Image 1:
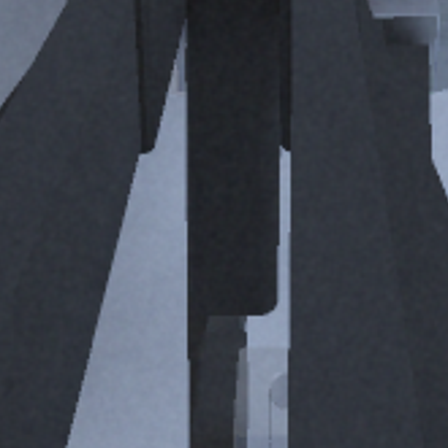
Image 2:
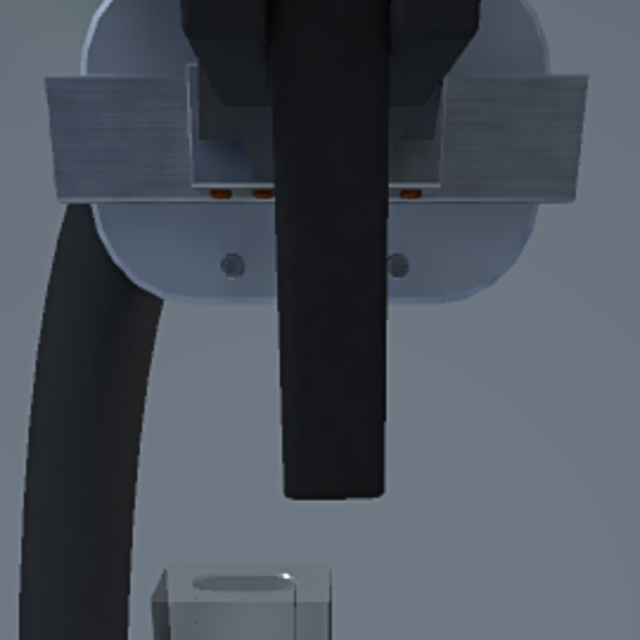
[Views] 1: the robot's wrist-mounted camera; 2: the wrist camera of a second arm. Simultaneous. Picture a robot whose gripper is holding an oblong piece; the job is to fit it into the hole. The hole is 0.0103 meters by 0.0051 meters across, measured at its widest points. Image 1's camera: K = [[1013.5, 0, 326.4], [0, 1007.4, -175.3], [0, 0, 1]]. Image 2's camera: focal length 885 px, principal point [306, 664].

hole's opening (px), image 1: [315, 388]
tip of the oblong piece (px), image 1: [234, 302]
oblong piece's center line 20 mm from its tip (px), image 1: [234, 146]
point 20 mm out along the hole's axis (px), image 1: [315, 233]
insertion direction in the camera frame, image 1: [0.00, 0.96, 0.26]
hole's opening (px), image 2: [244, 581]
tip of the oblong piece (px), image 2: [334, 495]
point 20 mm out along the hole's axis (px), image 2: [238, 374]
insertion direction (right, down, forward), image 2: [0.00, 0.91, 0.41]
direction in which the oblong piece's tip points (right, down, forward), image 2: [0.02, 0.93, 0.37]
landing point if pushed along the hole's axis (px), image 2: [333, 589]
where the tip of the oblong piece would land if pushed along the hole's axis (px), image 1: [236, 372]
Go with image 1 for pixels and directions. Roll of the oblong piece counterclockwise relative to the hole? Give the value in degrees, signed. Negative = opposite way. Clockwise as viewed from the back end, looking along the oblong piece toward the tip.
0.0
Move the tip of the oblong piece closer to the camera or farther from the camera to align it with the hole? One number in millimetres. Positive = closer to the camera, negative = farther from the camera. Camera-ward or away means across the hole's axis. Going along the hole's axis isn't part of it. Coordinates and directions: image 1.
3
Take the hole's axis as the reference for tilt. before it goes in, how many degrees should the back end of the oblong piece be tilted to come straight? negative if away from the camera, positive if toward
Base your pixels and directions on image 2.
+2.1°
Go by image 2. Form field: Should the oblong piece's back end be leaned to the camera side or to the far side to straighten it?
The back end should be leaned 2.1° to the camera side.
